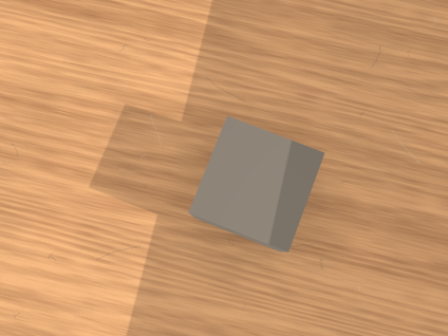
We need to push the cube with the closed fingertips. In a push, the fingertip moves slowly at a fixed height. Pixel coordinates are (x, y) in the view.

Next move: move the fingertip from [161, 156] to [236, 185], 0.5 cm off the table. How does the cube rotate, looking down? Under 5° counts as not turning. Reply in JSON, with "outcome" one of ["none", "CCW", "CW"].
{"outcome": "none"}
